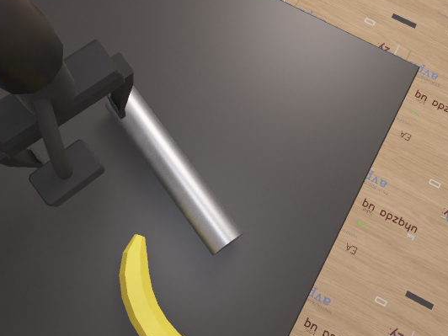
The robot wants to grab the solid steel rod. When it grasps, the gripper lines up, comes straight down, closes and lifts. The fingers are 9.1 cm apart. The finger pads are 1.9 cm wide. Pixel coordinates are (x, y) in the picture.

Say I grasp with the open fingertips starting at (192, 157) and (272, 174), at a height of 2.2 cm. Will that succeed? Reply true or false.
false
